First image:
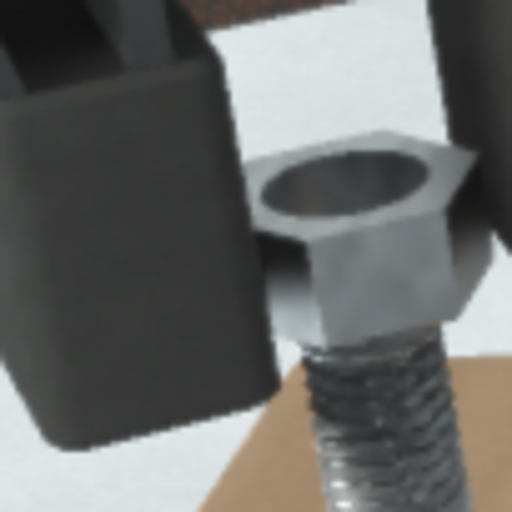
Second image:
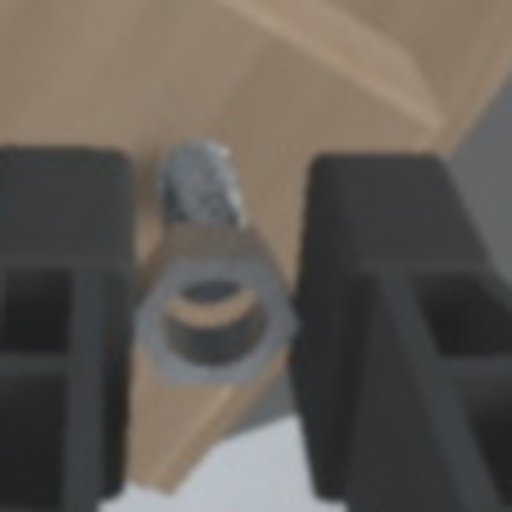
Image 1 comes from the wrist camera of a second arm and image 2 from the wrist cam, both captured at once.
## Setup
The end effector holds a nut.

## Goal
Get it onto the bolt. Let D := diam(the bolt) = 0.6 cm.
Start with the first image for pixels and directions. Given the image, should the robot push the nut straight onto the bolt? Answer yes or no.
Yes. It's lined up and straight, so slide it straight on.
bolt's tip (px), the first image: (368, 326)
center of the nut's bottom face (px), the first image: (364, 296)
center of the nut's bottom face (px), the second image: (209, 283)
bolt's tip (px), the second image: (209, 272)
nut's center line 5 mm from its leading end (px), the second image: (214, 323)
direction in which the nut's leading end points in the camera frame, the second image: [0.03, -0.31, 0.95]
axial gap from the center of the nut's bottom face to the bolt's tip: 1 mm
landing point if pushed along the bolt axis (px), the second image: (208, 274)
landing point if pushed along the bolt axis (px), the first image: (369, 324)
